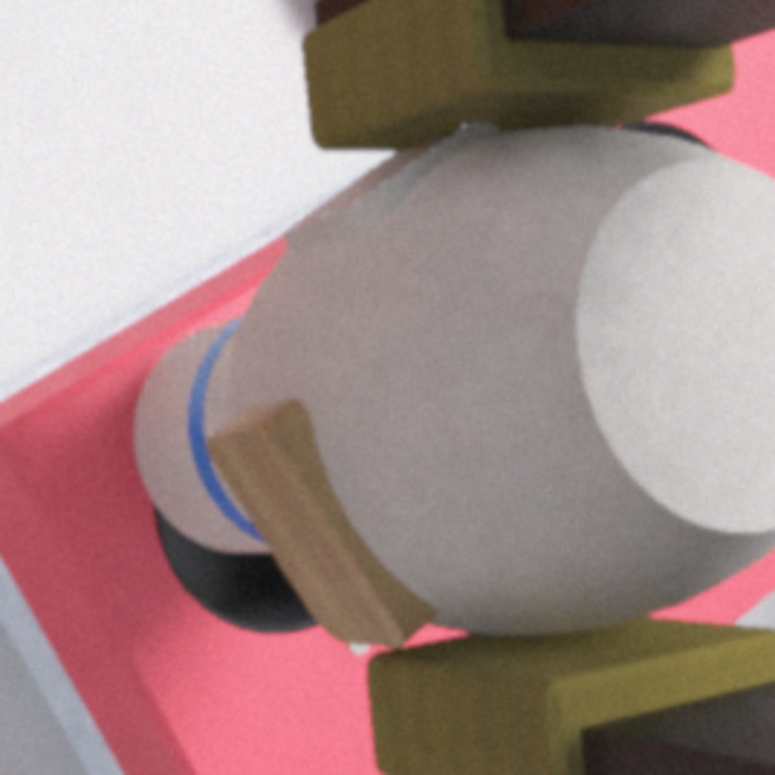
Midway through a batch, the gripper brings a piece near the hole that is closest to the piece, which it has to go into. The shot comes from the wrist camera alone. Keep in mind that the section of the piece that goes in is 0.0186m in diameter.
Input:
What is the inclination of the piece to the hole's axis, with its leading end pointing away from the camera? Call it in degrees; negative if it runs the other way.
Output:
0

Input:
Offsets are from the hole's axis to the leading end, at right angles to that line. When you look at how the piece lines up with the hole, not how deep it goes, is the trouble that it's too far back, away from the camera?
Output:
No

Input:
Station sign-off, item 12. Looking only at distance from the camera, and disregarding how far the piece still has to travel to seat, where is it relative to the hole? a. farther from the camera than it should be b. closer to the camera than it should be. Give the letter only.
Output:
b

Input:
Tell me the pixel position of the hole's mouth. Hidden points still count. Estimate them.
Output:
(279, 497)

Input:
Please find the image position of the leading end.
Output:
(236, 438)

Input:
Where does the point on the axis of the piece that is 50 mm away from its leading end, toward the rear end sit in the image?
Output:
(657, 357)

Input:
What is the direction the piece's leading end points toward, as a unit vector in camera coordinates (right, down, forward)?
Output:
[-0.37, 0.13, 0.92]

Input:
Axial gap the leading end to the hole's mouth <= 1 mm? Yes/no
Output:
Yes

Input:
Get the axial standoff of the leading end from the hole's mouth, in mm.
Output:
1 mm

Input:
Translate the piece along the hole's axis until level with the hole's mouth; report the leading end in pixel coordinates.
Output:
(233, 438)
